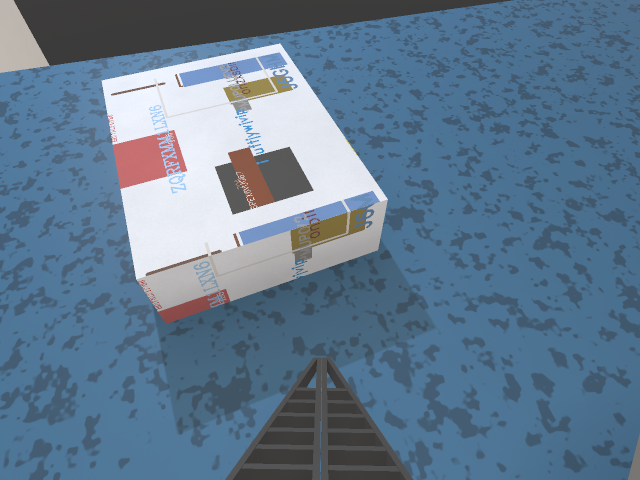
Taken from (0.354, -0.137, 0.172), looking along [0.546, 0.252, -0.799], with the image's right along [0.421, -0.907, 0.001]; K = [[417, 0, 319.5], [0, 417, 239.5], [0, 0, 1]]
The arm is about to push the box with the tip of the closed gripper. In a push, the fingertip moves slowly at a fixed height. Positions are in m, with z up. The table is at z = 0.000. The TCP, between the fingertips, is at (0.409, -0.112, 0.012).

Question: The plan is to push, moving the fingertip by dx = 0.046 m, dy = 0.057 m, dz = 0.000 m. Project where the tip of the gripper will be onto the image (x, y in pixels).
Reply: (255, 230)

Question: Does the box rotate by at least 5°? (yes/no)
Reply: no

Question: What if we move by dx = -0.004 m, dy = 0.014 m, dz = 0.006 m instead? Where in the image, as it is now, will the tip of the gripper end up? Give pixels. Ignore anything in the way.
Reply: (284, 351)
